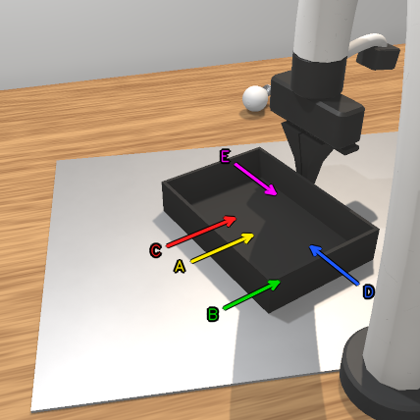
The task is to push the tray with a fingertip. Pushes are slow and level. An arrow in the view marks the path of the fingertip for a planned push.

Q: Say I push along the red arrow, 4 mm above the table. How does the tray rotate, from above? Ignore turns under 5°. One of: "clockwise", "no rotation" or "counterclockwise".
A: clockwise
